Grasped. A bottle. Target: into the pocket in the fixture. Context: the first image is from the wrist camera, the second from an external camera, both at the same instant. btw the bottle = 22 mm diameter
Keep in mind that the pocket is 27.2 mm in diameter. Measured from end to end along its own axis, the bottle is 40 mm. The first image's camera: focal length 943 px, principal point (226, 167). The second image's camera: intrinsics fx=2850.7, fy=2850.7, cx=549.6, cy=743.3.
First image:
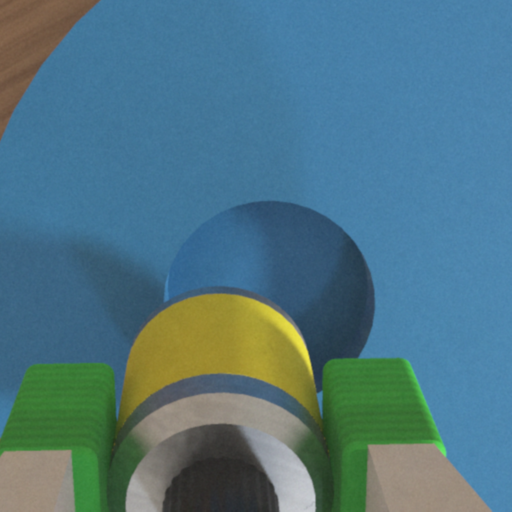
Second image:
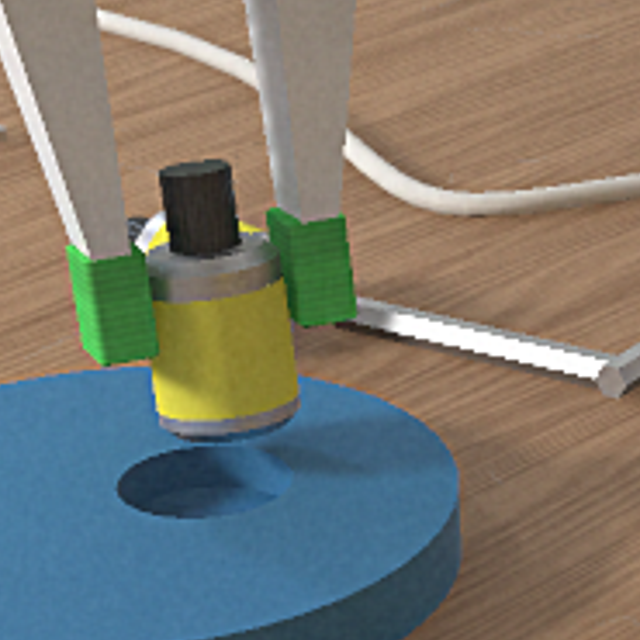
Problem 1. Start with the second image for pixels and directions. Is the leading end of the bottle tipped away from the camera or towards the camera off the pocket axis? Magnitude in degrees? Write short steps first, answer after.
If it were straight, the bottle would be seen about 67° from end-on
It's seen about 74° from end-on
Its tail end leans 74 - 67 = 7° away from the camera, so its leading end points towards the camera
Answer: 7 deg towards
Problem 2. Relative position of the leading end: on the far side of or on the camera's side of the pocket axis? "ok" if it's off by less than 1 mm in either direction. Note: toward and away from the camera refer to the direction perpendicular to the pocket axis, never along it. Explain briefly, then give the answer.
The second image: leading end at (232, 425), pocket at (204, 481)
The first image: leading end at (218, 361), pocket at (269, 304)
Let g be the gap along the axis, d the offset away from the second image's camera, and s the offset to the right in the second image
s ≈ 5.0 mm
In the second image it looks 8.2 mm out along the axis: 0.91 g + 0.41 d = 8.2
In the first image it looks 6.3 mm out along the axis: 0.3 g + 0.9 d - 0.32 s = 6.3
Solving: g = 5.9 mm, d = 6.8 mm
Answer: Far side
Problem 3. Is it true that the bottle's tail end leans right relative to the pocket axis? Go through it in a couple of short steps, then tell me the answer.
Leading end at (232, 425)
30 mm back along its center line: (204, 235)
If it were straight, that would be at (216, 241)
The difference has a component of 11.6 px left
At about 6.67 px/mm, that's 11.6 / 6.67 = 1.7 mm
Its tail end leans asin(1.7 / 30) = 3° that way, so its leading end points right
Answer: No
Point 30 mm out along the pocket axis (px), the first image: (279, 397)
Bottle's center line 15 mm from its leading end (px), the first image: (219, 428)
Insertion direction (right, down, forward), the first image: [0.01, -0.16, 0.99]
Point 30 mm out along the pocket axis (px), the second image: (187, 297)
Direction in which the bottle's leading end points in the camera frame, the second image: [0.10, 0.92, 0.39]
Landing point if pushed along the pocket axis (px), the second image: (235, 460)
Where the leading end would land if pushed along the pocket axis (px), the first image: (219, 344)
